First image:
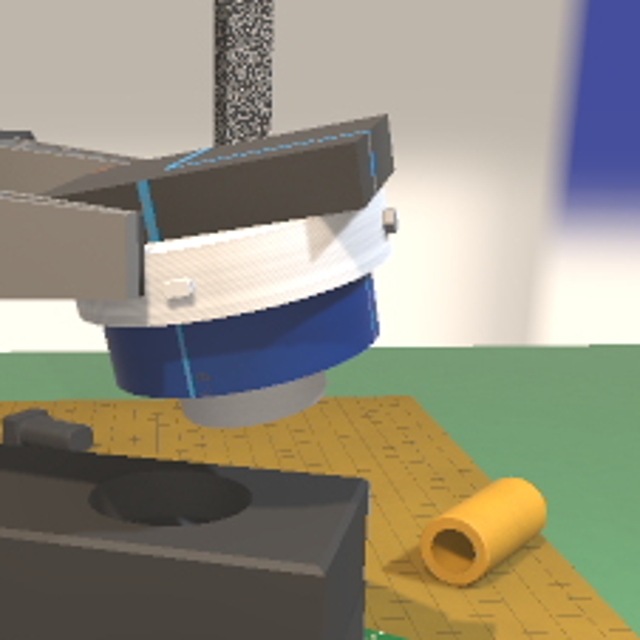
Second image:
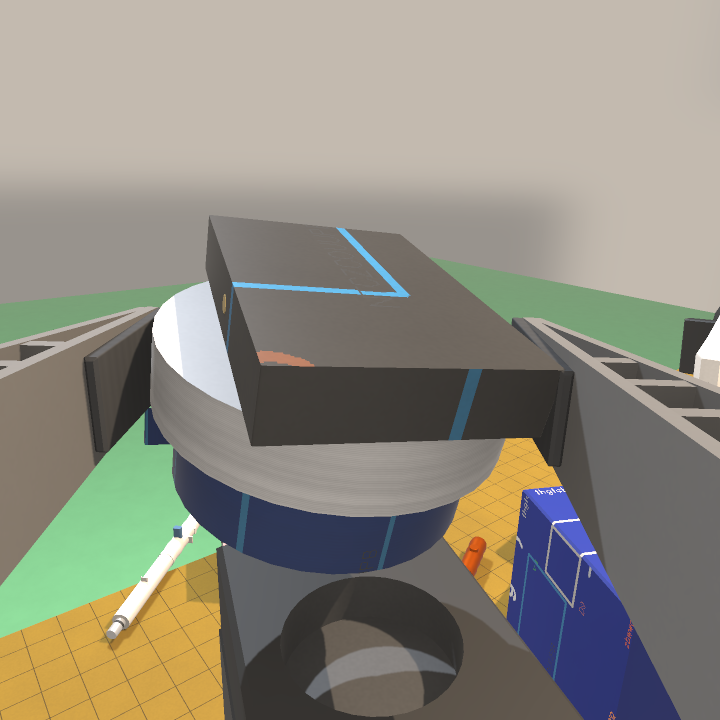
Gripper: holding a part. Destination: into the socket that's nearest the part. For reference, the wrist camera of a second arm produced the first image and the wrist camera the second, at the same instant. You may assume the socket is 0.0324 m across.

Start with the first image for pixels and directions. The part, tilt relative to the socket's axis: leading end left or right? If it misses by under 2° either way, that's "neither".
right
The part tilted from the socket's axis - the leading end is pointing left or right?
right
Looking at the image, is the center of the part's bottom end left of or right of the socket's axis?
right
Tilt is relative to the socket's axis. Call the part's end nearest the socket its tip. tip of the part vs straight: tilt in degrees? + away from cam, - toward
+3°
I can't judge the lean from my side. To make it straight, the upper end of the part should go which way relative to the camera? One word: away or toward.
away
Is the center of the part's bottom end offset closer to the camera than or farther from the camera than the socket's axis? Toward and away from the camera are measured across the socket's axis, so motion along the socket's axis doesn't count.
farther
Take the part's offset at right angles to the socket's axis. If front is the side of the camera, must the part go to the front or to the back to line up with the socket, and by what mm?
To the front, 3 mm.
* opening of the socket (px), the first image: (170, 496)
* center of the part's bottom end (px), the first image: (254, 401)
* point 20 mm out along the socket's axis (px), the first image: (169, 396)
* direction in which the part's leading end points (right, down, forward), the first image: [0.20, 0.91, 0.37]
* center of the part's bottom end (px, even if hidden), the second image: (310, 509)
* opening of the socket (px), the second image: (371, 636)
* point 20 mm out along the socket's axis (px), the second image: (375, 540)
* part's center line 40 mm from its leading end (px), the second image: (347, 312)
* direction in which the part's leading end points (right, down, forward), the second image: [-0.18, 0.88, 0.43]
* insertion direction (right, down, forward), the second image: [-0.02, 0.95, 0.32]
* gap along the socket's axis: 18 mm
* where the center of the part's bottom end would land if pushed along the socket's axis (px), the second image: (311, 590)
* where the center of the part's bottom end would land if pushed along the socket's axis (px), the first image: (252, 491)
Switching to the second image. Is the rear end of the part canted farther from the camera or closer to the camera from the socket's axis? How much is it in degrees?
closer, 8°
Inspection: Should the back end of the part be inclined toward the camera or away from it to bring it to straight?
The back end should be inclined 8° away from the camera.
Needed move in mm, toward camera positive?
12 mm
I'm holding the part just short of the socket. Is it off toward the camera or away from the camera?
It's off away from the camera.
